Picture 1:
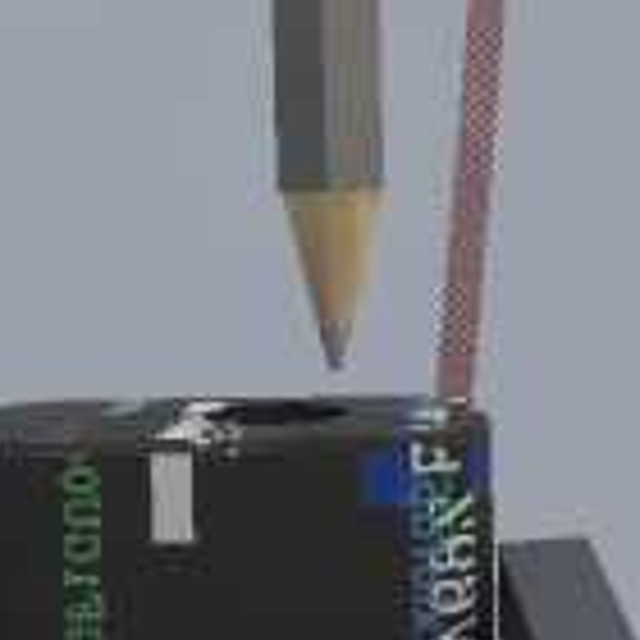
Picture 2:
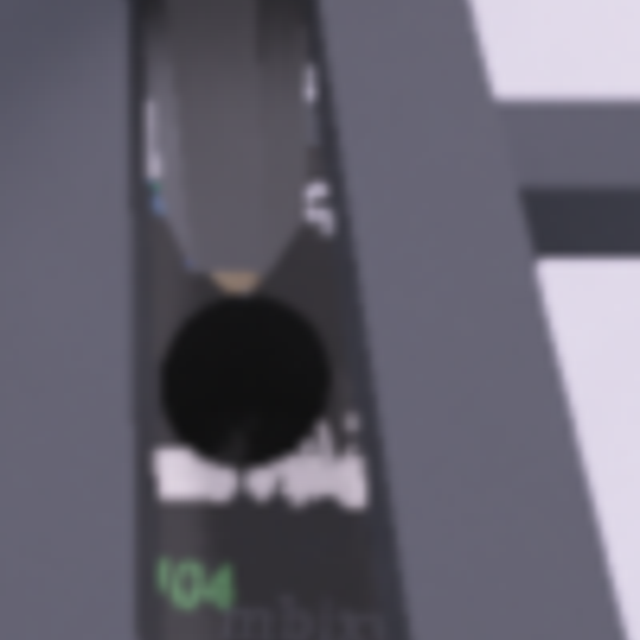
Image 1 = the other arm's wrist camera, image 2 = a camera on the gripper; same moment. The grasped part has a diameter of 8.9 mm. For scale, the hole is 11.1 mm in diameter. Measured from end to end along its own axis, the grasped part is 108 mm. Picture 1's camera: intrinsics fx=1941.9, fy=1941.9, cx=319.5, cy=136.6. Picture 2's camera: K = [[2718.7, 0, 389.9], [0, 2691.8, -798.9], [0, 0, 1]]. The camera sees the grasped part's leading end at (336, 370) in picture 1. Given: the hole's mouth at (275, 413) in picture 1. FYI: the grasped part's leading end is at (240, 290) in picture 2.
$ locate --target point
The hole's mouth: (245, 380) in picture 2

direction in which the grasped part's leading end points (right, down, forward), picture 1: [0.03, 1.00, 0.01]
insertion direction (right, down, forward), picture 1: [0.03, 1.00, 0.00]
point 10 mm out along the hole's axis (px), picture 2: (240, 325)
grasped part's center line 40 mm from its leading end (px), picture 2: (222, 16)
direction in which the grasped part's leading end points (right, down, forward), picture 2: [-0.02, 0.67, 0.74]
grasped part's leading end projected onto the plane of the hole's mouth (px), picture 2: (241, 307)
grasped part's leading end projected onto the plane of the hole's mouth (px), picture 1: (337, 411)

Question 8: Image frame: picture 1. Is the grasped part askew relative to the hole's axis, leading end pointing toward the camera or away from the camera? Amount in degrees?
0°

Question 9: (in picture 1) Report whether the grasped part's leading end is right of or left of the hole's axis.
right

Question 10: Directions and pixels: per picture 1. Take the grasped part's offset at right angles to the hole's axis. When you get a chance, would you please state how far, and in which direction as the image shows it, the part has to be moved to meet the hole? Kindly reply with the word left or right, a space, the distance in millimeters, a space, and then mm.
left 5 mm

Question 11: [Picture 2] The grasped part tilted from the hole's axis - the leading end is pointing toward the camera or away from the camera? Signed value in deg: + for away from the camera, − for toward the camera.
0
